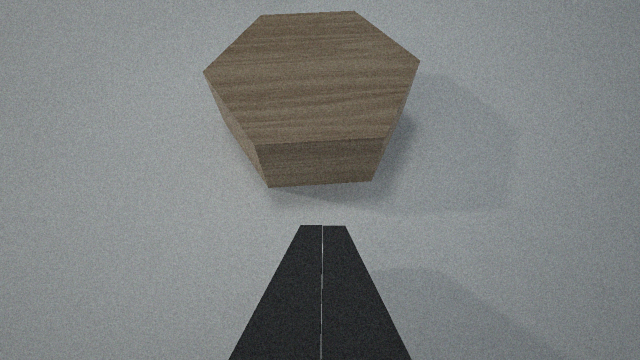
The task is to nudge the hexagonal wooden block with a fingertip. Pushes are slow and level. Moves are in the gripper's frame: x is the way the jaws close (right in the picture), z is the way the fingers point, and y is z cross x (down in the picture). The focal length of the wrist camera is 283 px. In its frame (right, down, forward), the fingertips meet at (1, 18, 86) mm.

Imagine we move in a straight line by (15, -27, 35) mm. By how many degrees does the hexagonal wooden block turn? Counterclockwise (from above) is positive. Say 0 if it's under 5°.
16
